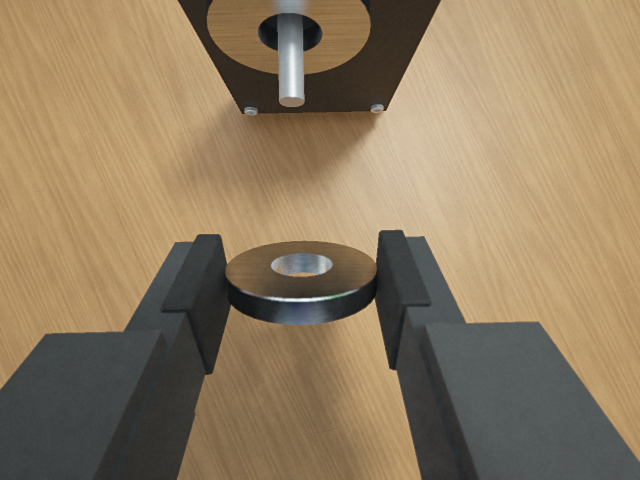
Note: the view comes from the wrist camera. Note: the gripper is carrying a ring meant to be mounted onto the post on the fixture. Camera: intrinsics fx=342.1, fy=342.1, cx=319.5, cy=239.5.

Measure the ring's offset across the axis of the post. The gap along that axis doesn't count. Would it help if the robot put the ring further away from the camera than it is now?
No

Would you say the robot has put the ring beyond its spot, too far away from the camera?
Yes

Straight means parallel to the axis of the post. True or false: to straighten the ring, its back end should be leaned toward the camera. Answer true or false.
true

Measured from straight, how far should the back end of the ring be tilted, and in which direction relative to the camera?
19°, toward the camera

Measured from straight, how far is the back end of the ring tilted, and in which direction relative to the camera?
19°, away from the camera

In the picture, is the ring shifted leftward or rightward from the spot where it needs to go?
It's shifted rightward.

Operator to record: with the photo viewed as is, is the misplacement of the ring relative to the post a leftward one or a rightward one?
Rightward
